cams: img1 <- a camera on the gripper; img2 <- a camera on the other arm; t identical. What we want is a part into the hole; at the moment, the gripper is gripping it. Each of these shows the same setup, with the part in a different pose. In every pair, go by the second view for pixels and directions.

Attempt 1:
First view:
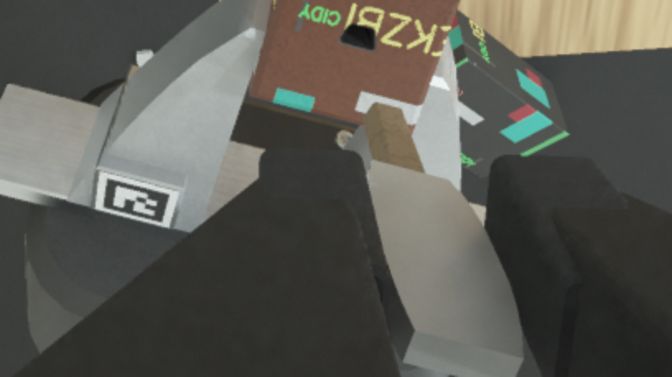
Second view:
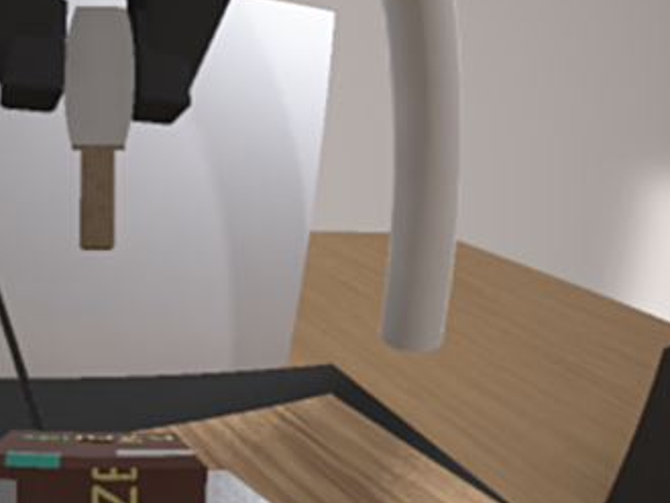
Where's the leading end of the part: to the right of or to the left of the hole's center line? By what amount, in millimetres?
0 mm
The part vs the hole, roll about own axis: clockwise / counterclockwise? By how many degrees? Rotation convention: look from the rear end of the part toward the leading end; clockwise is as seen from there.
0°

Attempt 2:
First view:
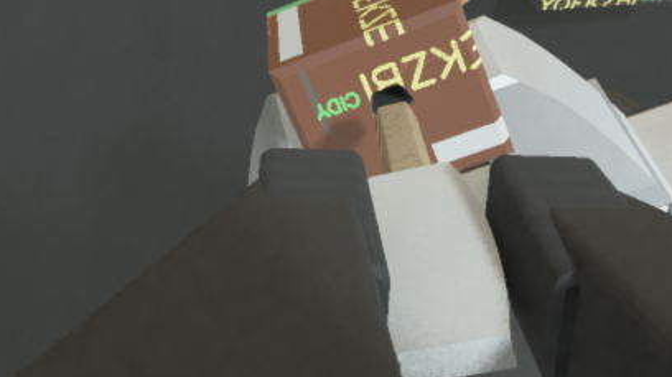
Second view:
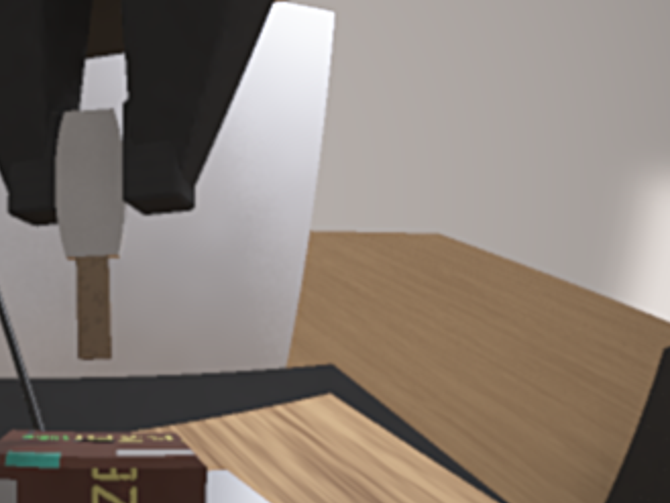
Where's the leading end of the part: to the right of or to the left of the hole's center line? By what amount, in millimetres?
0 mm
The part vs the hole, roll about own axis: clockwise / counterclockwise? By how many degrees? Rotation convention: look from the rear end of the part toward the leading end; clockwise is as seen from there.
Clockwise, 7°

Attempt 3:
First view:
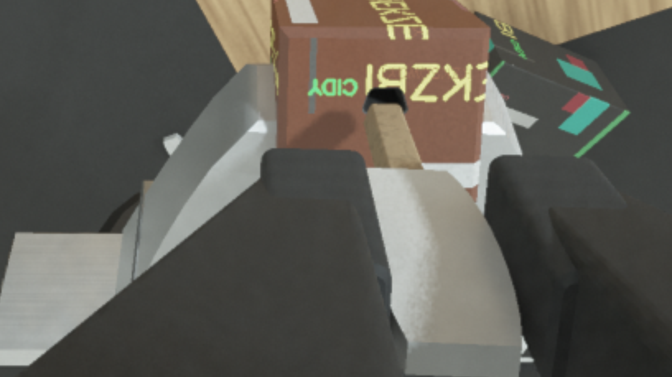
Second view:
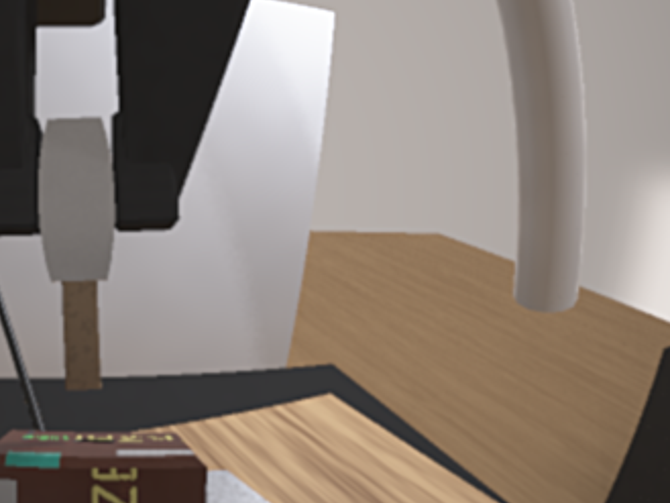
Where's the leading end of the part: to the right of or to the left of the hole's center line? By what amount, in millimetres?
Left, 1 mm
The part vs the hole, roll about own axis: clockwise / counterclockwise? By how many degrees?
0°

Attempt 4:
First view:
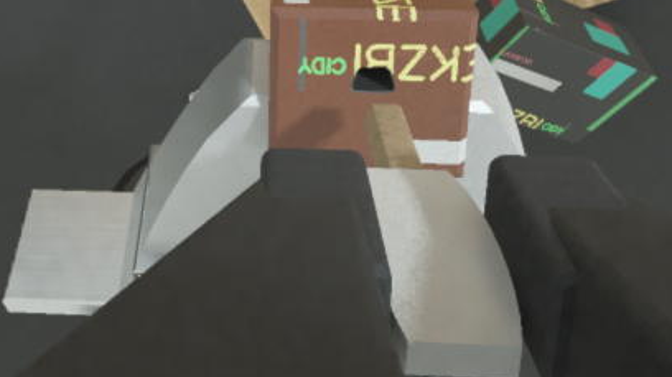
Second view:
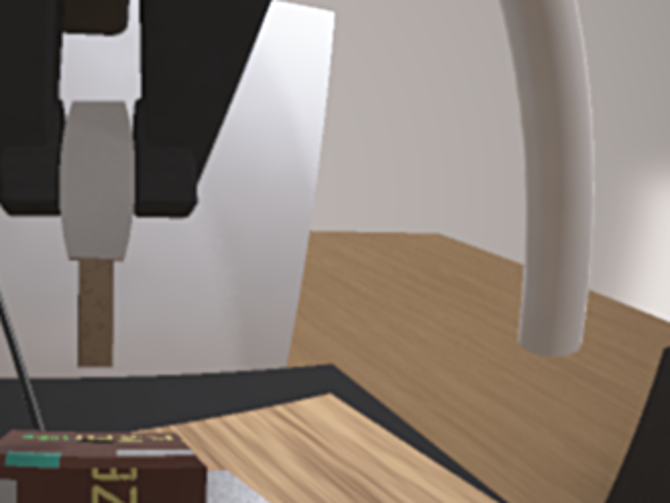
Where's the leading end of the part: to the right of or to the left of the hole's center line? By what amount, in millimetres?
0 mm
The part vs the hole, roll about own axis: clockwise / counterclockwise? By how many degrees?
0°

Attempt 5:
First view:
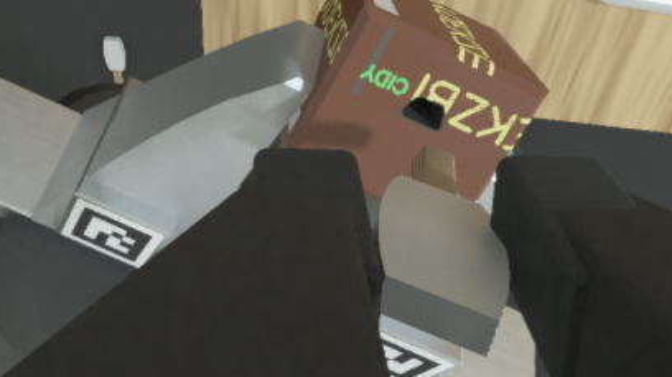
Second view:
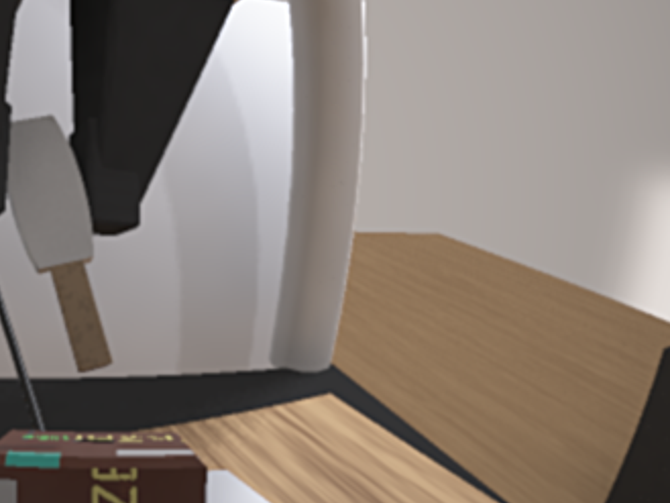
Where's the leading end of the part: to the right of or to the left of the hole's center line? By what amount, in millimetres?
0 mm
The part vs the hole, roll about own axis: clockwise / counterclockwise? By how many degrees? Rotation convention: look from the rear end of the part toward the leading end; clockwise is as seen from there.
Counterclockwise, 11°

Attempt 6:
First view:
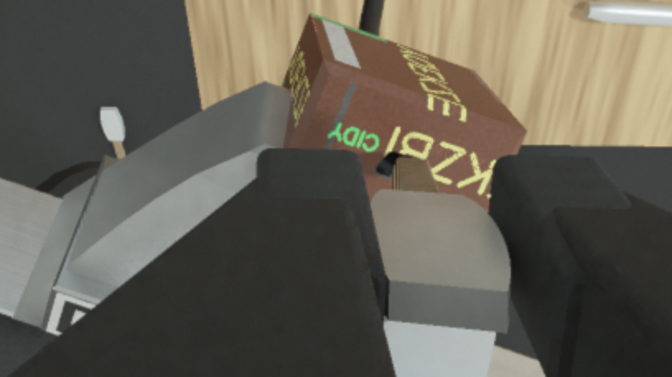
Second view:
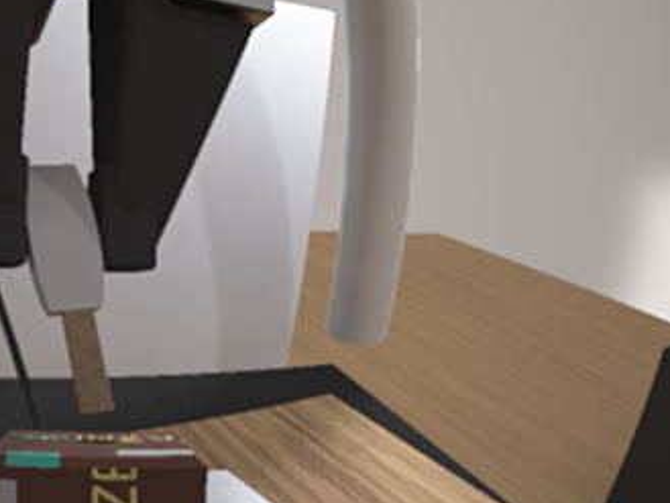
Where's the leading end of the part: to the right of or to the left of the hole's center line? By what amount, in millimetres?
0 mm
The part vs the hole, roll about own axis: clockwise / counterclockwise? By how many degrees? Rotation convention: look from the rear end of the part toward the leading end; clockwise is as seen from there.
Counterclockwise, 19°
